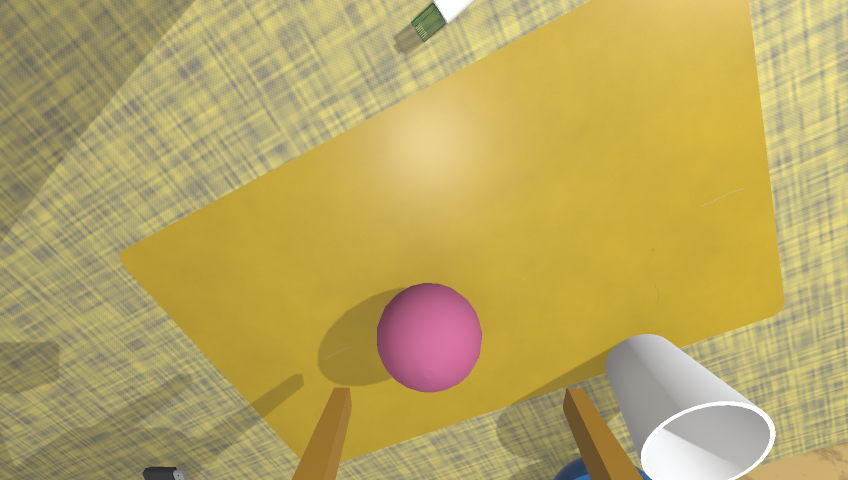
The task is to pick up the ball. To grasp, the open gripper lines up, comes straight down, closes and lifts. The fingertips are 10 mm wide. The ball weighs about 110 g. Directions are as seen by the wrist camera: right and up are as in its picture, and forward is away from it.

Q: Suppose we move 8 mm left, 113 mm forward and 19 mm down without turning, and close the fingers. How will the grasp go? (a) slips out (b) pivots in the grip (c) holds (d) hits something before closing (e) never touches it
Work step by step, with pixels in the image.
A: Open fingertips: (373, 352) and (485, 352)
Their height above the table: 44 mm
Way in: clear.
The fingers overlap it by 27 mm from their tips.
Width at the pads: 67 mm
Once gripped, the pads press on it about 10° from head-on.
Weight: about 110 g
Center of mass: (429, 335), 7 mm horizontally from the middle of where it's gripped
The pads can hold that.
Answer: c

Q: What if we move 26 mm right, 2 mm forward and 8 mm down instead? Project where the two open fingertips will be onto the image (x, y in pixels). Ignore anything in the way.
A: (423, 415) and (634, 416)

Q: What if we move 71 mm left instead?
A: (148, 396) and (360, 397)
